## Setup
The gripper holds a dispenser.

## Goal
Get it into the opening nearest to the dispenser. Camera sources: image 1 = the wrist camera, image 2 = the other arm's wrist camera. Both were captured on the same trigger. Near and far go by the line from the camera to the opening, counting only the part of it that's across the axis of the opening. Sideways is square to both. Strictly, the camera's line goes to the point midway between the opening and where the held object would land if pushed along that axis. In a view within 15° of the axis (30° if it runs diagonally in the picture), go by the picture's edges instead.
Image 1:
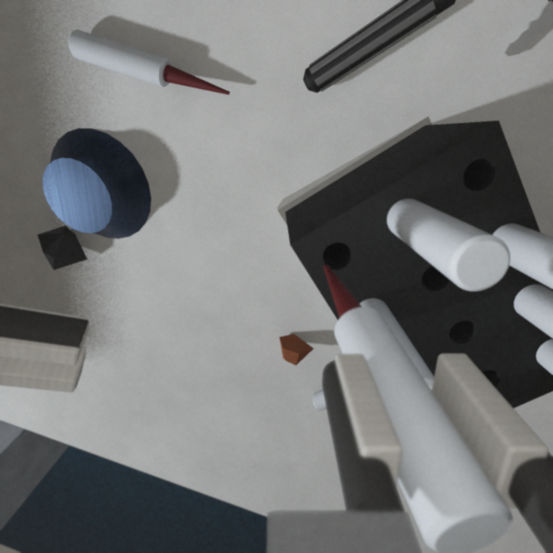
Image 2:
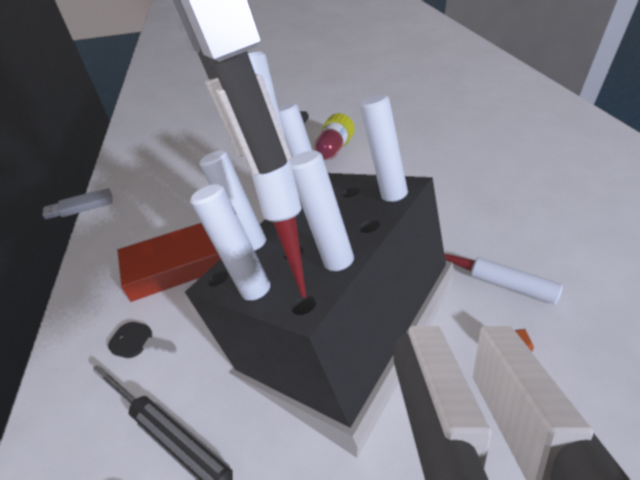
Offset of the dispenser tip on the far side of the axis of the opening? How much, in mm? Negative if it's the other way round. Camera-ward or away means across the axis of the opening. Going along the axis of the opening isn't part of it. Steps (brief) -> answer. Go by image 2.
Image 2: leading end at (303, 296), opening at (303, 305)
Image 1: leading end at (325, 266), opening at (337, 256)
Let g be the gap along the axis, d the offset away from image 2's camera, and s the offset to the right in image 2
s ≈ 1.4 mm
In image 2 it looks 2.9 mm out along the axis: 0.76 g + 0.65 d = 2.9
In image 1 it looks -5.0 mm across the axis (right is positive): 0.83 d - 0.56 s = -5.0
Solving: g = 8.2 mm, d = -5.1 mm
Final answer: -5.1

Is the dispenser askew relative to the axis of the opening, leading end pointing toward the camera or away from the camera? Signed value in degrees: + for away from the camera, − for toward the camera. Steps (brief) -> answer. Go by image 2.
Leading end at (303, 296)
30 mm back along its center line: (285, 222)
If it were straight, that would be at (275, 231)
The difference has a component of 6.3 px away from the camera
At about 1.46 px/mm, that's 6.3 / 1.46 = 4.3 mm
Its rear end leans asin(4.3 / 30) = 8° that way, so its leading end points toward the camera
Final answer: -8

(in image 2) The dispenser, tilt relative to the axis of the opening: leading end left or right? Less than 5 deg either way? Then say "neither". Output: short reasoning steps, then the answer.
Leading end at (303, 296)
30 mm back along its center line: (285, 222)
If it were straight, that would be at (275, 231)
The difference has a component of 12.2 px right
At about 2.99 px/mm, that's 12.2 / 2.99 = 4.1 mm
Its rear end leans asin(4.1 / 30) = 8° that way, so its leading end points left
Final answer: left

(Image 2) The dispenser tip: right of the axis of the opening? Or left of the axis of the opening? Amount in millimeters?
right, 1.4 mm

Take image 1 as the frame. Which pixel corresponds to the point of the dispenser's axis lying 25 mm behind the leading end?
(348, 308)

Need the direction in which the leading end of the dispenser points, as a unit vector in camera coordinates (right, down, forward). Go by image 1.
[-0.13, -0.49, 0.86]

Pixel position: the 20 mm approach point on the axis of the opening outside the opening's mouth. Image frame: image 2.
(286, 266)

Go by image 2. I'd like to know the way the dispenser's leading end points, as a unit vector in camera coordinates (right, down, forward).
[0.20, 0.89, 0.40]

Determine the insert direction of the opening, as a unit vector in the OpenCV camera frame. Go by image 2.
[0.29, 0.79, 0.54]

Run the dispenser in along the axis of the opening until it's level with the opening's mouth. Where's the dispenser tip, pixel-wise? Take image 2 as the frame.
(310, 311)

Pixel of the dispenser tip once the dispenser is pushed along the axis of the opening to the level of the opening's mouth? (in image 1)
(322, 259)
